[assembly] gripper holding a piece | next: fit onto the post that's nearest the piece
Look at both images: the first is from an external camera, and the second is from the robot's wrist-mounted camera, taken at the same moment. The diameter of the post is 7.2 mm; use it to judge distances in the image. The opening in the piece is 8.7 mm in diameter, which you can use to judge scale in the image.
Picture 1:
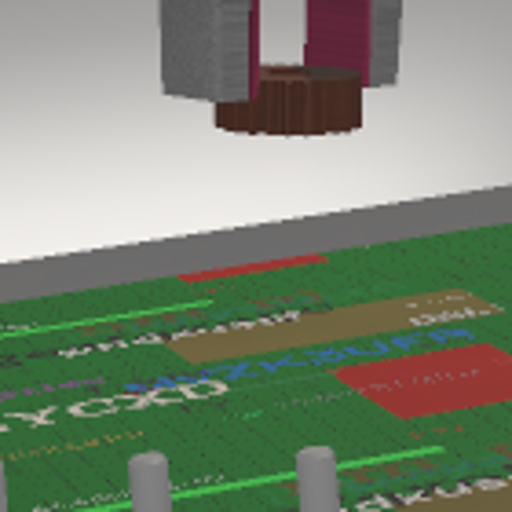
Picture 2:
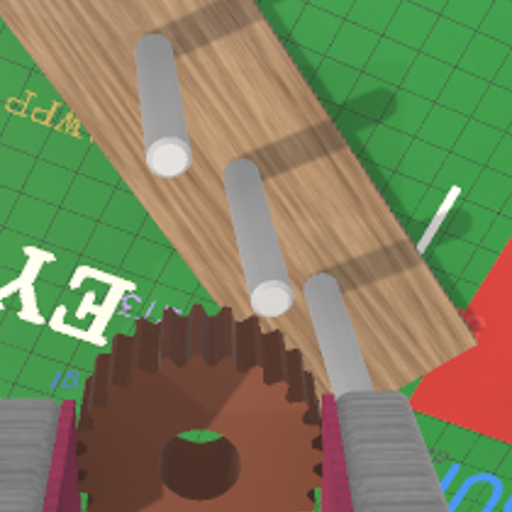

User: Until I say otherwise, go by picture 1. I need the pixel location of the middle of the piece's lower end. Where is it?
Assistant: (287, 126)
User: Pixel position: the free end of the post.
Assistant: (314, 450)
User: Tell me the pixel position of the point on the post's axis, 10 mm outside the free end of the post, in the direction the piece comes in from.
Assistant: (309, 395)
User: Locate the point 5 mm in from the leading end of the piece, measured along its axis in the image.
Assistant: (287, 98)
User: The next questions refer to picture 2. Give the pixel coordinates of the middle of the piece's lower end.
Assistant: (200, 409)
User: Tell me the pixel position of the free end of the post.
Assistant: (169, 160)
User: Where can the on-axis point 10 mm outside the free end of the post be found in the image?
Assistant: (174, 192)
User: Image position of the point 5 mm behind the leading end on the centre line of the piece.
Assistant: (199, 437)
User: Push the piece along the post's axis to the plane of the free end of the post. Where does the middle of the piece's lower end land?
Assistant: (164, 157)
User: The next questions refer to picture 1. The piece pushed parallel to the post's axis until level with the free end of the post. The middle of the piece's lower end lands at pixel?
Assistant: (319, 449)
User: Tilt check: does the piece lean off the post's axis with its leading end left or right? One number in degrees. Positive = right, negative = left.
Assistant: -6.7
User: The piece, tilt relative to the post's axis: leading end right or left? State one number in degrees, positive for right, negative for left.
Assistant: -6.7
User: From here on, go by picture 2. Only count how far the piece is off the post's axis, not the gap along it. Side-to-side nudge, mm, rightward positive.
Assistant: 0.7 mm
